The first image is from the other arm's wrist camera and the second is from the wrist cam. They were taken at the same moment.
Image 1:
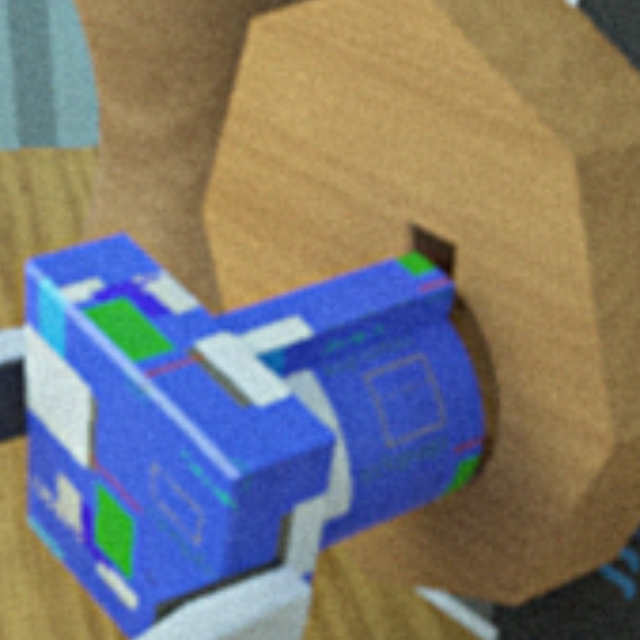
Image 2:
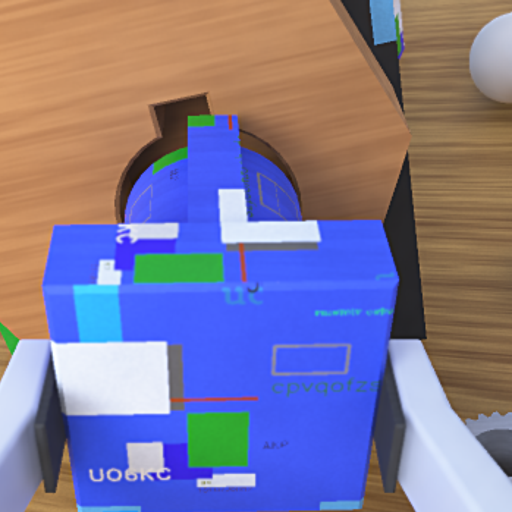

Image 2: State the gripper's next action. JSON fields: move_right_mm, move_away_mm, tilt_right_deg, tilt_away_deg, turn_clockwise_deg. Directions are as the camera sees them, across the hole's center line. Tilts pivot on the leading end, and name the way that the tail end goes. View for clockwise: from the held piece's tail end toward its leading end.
{"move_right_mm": -1.1, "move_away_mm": -0.9, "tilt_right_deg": -1, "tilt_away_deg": -2, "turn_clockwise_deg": -13}
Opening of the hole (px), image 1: (419, 379)
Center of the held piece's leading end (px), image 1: (407, 391)
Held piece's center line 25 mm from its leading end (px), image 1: (302, 432)
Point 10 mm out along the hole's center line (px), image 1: (379, 392)
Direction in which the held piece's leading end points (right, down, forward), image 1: [0.75, -0.40, 0.53]
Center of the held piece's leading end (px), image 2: (212, 222)
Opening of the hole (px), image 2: (208, 211)
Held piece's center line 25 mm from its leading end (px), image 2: (215, 286)
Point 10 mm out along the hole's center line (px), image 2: (207, 233)
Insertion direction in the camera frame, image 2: [-0.01, -0.62, 0.78]
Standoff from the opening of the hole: 3.8 mm
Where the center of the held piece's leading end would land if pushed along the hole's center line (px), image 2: (212, 214)
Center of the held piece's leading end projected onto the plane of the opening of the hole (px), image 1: (422, 386)
